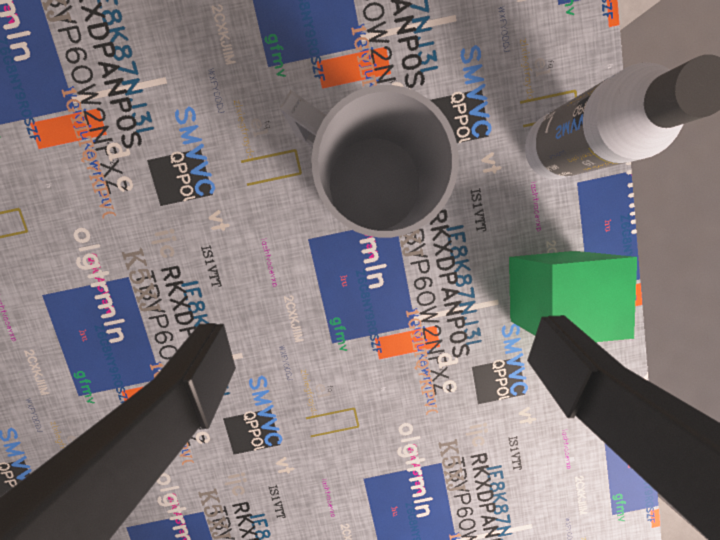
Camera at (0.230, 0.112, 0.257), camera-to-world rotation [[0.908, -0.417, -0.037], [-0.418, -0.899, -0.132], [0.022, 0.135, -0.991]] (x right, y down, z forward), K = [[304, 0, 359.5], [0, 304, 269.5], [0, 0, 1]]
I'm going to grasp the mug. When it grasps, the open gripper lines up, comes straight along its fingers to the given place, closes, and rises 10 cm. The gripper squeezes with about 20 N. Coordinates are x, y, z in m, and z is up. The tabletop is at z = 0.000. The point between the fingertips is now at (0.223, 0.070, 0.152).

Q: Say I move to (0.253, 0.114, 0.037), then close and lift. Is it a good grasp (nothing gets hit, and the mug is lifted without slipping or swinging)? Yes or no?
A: Yes

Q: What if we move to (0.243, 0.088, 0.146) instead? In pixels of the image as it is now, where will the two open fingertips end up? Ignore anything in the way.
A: (264, 274) and (558, 268)

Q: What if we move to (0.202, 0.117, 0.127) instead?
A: (158, 246) and (416, 242)

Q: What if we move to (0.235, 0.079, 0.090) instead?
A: (288, 279) and (483, 275)

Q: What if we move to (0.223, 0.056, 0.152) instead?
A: (248, 379) and (545, 371)

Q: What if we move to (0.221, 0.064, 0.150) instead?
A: (236, 359) and (530, 352)

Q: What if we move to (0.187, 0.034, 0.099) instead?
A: (242, 393) and (439, 387)

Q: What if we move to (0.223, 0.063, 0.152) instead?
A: (239, 362) and (539, 355)
